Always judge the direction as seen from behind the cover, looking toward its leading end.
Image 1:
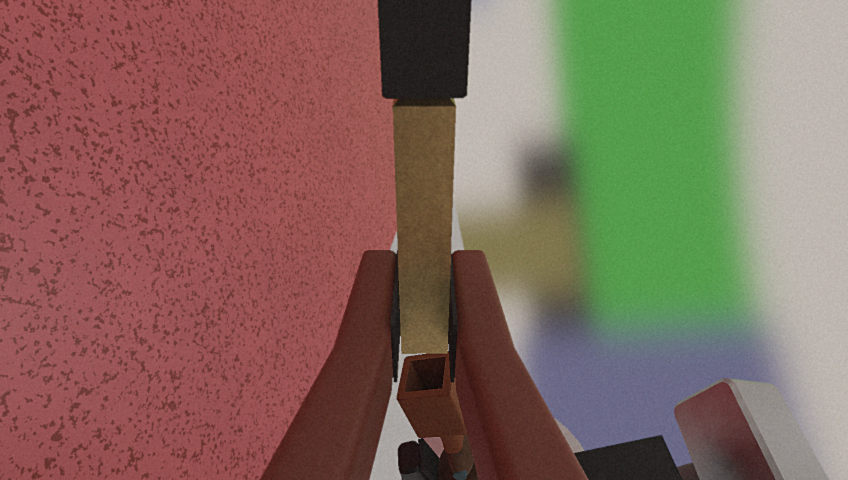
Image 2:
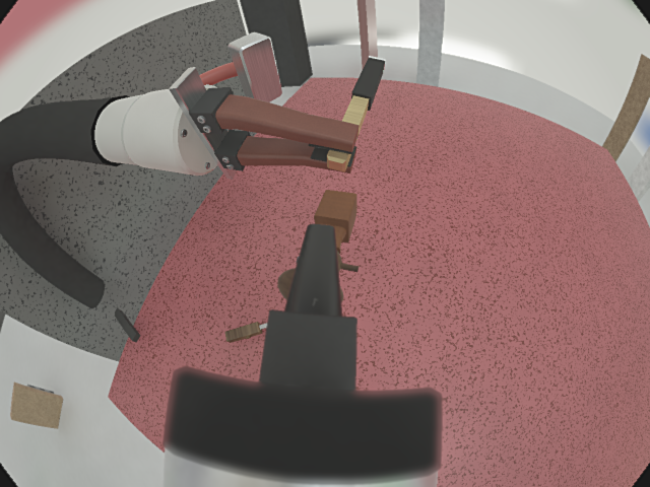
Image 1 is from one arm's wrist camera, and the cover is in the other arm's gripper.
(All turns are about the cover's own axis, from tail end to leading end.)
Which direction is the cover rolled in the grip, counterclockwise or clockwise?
Counterclockwise
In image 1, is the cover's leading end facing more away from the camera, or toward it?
Toward
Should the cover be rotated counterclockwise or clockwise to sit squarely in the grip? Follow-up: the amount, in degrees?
Clockwise, 9 degrees
